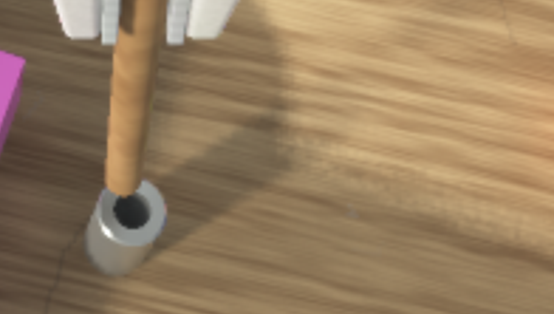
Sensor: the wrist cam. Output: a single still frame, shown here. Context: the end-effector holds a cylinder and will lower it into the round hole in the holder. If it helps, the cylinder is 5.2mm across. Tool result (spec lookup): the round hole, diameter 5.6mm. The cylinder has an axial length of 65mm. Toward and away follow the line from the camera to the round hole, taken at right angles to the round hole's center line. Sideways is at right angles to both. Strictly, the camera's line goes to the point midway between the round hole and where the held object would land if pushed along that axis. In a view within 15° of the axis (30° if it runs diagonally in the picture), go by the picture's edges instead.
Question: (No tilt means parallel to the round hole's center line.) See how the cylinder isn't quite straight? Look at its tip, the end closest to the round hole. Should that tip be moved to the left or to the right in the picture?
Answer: Left
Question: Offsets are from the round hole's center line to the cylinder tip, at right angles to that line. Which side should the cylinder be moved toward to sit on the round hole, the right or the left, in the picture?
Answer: right
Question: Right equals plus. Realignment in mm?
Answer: 3.1 mm
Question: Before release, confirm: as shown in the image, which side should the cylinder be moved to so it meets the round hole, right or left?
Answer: Right
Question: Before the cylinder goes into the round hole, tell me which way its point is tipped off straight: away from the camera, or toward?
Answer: Toward
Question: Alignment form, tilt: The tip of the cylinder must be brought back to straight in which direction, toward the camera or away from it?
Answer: The tip must be brought back 3° away from the camera.
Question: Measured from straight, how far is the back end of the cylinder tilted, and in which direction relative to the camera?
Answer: 3°, away from the camera
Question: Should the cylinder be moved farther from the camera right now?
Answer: No
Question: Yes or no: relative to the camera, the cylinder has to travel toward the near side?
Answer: Yes
